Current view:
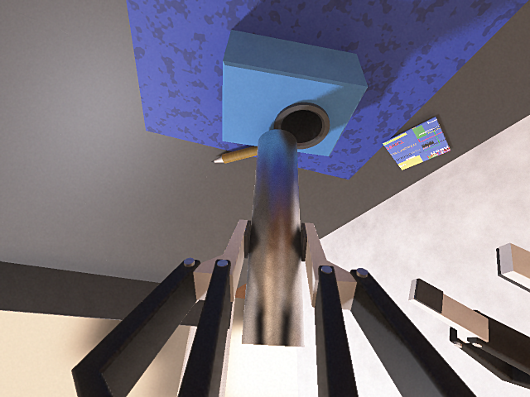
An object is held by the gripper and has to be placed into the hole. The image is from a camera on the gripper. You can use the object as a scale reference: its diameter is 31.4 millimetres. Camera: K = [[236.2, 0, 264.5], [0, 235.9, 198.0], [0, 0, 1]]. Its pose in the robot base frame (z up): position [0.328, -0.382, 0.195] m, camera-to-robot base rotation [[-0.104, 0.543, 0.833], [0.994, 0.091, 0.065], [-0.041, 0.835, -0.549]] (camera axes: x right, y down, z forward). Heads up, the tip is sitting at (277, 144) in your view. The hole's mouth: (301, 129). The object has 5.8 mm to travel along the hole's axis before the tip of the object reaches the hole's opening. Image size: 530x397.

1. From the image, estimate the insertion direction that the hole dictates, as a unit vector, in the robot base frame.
[0.00, 0.00, -1.00]
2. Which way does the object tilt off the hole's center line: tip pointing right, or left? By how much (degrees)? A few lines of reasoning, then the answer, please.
Tip at (277, 144)
50 mm back along its center line: (276, 197)
If it were straight, that would be at (276, 196)
The difference has a component of 0.5 px left
At about 1.45 px/mm, that's 0.5 / 1.45 = 0.3 mm
Its rear end leans asin(0.3 / 50) = 0° that way
=> 0 degrees
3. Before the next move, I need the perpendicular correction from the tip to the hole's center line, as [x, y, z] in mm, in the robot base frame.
[-12.8, 16.7, 0.0]
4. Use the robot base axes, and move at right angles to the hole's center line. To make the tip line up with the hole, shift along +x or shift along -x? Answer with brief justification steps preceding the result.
Move right ≈ 19.0 mm, along [-0.20, 0.98, 0.00]
Move farther from the camera ≈ -9.1 mm, along [0.98, 0.20, 0.00]
x: 19.0 × -0.2 + -9.1 × 0.98 = -12.7 mm
=> -x
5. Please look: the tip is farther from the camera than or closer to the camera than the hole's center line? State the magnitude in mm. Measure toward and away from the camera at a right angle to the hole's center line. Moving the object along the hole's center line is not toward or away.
Farther, 9.1 mm
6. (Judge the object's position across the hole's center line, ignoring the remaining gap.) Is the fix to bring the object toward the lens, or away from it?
Toward the lens, 9.1 mm.
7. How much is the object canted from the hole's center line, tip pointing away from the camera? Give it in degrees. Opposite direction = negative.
-2
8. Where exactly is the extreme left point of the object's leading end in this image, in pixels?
(258, 145)
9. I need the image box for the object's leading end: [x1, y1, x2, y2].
[257, 129, 297, 157]
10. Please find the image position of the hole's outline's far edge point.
(300, 144)
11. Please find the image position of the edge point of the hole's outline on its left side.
(280, 130)
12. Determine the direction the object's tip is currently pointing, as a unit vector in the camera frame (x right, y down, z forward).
[0.04, -0.85, 0.52]
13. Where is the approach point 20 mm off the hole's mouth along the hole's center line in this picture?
(302, 147)
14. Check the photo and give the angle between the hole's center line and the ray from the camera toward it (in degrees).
41 degrees
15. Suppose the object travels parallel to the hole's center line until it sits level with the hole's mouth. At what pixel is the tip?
(277, 139)
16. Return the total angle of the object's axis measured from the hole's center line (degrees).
2 degrees
